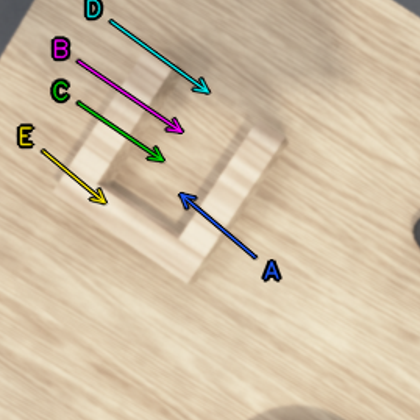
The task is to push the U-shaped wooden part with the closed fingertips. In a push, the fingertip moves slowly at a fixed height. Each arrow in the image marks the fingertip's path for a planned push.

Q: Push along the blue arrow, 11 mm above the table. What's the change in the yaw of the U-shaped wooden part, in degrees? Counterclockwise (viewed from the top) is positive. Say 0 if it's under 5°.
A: 0
